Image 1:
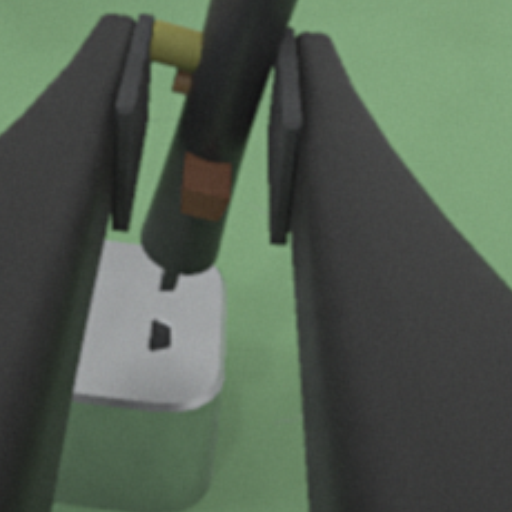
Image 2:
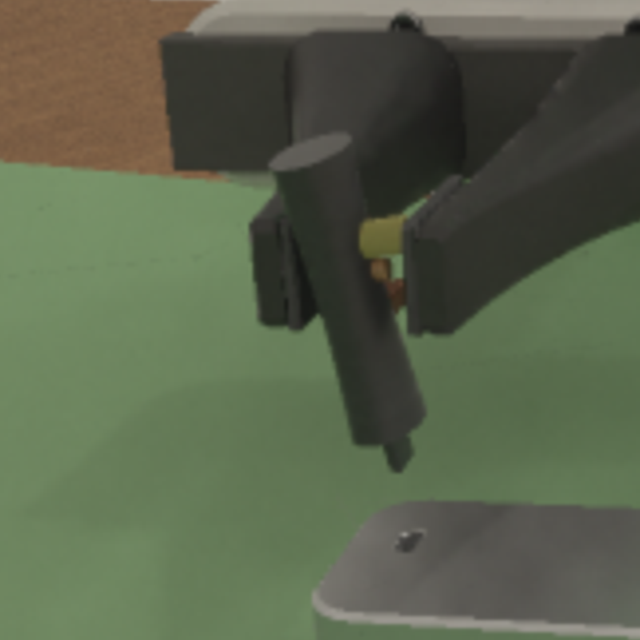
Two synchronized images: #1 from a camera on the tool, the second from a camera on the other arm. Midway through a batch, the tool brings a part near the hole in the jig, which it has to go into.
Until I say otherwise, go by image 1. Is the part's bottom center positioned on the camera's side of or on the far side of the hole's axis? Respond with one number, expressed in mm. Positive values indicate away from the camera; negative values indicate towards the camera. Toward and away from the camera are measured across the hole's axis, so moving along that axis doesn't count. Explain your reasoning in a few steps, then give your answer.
Image 1: bottom at [168, 280], hole at [160, 335]
Image 2: bottom at [401, 464], hole at [408, 541]
Let g be the gap along the axis, d the offset away from image 1's camera, and s the offset to the right in image 1
s ≈ 0.3 mm
In image 1 it looks 5.9 mm out along the axis: 0.75 g + 0.66 d = 5.9
In image 2 it looks 8.5 mm out along the axis: 0.9 g - 0.41 d + 0.14 s = 8.5
Solving: g = 8.9 mm, d = -1.1 mm
So: -1.1
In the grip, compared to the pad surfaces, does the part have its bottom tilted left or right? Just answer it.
Left
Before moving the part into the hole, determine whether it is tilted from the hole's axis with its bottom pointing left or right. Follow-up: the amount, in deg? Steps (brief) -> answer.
Bottom at [168, 280]
30 mm back along its center line: [245, 25]
If it were straight, that would be at [193, 22]
The difference has a component of 52.0 px right
At about 10.85 px/mm, that's 52.0 / 10.85 = 4.8 mm
Its upper end leans asin(4.8 / 30) = 9° that way, so its bottom points left
So: Left, 9 degrees
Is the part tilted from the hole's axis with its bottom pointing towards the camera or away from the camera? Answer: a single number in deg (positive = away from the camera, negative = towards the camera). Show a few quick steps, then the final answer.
If it were straight, the part would be seen about 52° from end-on
It's seen about 55° from end-on
Its upper end leans 55 - 52 = 3° away from the camera, so its bottom points towards the camera
So: -3
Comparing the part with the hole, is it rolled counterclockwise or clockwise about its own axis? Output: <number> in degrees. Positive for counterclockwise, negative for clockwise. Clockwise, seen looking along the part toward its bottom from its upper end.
0
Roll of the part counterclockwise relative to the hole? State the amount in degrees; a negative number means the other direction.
0
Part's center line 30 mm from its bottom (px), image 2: [327, 210]
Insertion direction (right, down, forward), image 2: [0.05, 0.94, 0.32]
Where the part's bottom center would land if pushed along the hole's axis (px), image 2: [408, 536]
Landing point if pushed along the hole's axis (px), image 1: [162, 342]
